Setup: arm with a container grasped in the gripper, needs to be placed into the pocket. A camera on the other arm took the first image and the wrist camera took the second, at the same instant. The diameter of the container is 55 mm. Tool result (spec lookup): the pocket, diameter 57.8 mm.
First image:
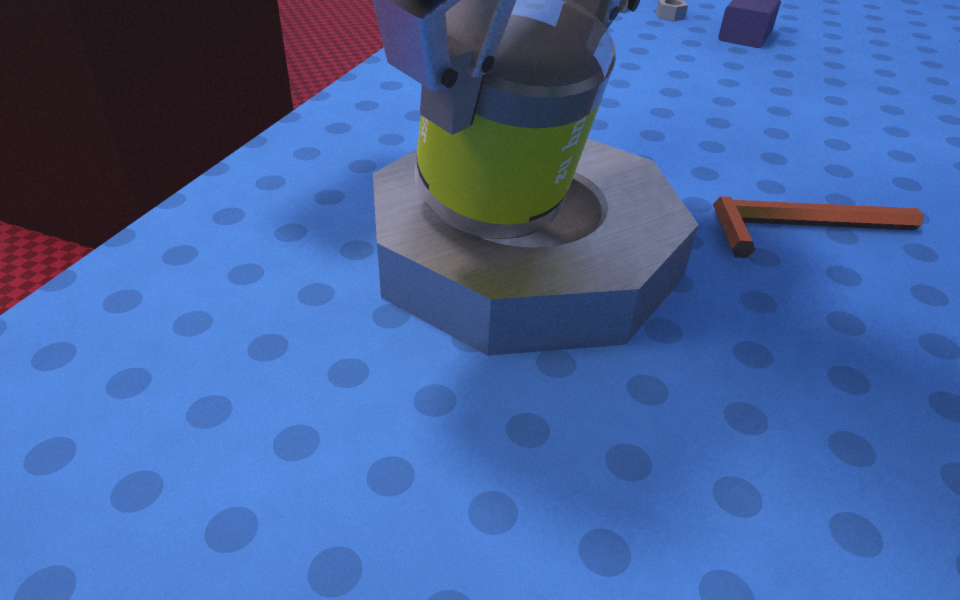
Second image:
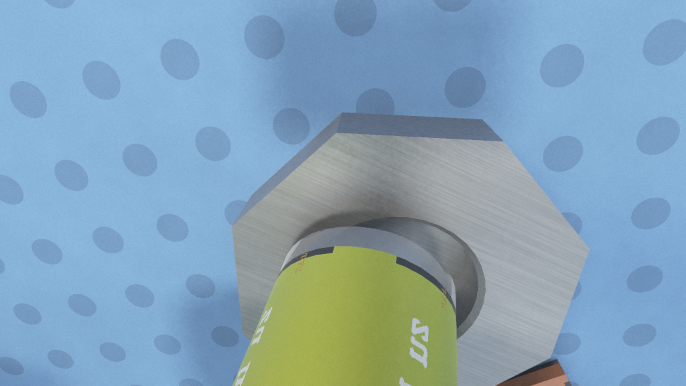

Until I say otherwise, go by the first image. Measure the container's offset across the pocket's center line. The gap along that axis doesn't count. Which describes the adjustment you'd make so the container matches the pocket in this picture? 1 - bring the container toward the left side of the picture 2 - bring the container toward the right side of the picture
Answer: 2
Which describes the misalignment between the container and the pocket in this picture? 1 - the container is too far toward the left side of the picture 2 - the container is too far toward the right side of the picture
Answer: 1
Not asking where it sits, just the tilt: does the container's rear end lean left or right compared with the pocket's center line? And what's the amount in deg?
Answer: Right, 8 degrees
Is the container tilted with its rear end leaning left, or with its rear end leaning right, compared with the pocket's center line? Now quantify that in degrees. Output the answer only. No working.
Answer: Right, 8 degrees
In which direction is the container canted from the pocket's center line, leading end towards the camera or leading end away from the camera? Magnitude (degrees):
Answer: Away, 14 degrees
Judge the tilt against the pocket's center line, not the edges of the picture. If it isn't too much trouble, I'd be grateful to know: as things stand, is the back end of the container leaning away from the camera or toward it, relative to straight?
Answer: Toward
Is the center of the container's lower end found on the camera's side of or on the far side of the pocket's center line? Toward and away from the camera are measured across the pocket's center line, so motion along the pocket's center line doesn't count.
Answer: Camera's side
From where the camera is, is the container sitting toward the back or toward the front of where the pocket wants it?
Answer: front
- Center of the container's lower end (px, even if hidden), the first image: (489, 184)
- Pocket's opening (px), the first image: (525, 199)
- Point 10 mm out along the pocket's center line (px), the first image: (527, 175)
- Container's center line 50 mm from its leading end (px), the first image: (517, 69)
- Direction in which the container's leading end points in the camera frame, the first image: [-0.15, 0.57, 0.81]
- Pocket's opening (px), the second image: (394, 294)
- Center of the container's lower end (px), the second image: (367, 283)
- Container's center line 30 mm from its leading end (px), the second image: (349, 374)
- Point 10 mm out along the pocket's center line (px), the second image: (396, 314)
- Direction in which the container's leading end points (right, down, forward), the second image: [0.20, -0.63, 0.75]
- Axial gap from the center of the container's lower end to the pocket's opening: 7.4 mm
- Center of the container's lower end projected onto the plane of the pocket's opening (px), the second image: (367, 270)
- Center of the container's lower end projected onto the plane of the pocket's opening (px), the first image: (488, 201)
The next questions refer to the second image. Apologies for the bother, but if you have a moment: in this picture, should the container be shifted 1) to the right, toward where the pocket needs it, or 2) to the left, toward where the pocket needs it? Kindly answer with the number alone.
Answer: 1
